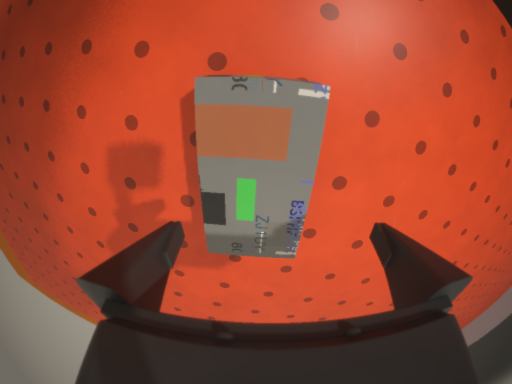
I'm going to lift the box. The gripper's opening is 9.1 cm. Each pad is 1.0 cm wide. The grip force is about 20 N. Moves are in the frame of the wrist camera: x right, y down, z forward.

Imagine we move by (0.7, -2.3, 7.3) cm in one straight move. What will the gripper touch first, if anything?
The box

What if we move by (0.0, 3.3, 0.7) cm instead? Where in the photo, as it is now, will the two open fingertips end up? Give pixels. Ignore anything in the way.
(191, 286) and (358, 286)

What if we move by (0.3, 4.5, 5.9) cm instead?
(215, 272) and (332, 272)
